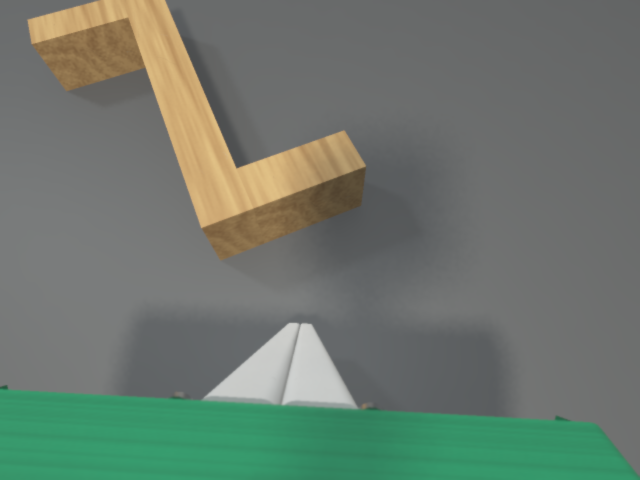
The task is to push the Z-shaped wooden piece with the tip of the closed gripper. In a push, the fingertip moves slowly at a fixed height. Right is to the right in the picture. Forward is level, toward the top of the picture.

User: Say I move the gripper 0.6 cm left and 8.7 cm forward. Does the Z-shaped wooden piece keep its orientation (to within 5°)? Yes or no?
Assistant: No

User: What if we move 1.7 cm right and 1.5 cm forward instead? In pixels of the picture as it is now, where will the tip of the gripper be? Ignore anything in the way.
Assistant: [354, 299]
